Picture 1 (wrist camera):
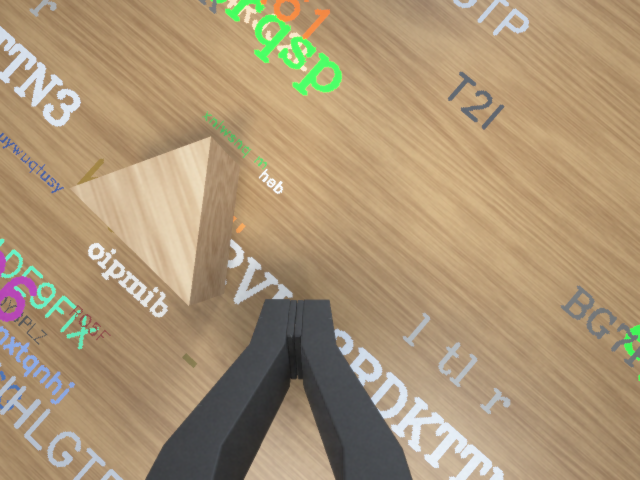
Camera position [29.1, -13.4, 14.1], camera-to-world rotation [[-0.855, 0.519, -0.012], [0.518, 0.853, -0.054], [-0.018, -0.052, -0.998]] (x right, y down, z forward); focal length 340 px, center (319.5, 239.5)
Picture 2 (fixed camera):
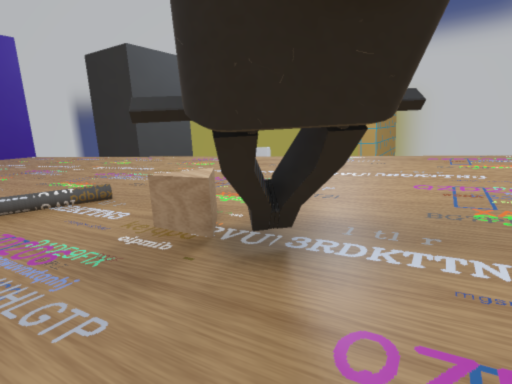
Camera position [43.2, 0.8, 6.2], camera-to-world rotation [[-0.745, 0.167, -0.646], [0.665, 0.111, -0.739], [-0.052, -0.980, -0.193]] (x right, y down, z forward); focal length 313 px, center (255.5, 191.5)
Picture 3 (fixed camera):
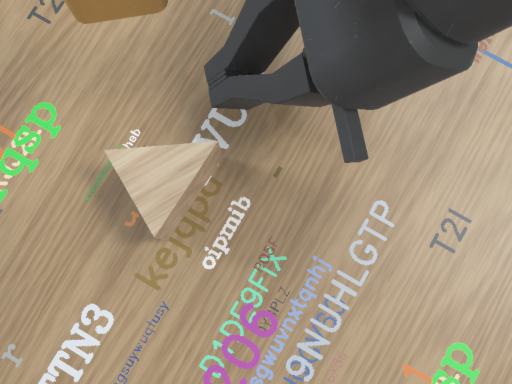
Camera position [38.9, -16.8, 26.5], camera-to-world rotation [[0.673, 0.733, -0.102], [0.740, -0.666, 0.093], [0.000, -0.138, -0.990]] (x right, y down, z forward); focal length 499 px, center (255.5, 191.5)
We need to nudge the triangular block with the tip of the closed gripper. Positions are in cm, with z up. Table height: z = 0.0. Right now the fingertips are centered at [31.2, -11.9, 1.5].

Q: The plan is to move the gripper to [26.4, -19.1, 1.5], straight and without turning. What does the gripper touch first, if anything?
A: Nothing

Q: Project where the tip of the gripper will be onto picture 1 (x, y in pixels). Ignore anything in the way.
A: [310, 92]
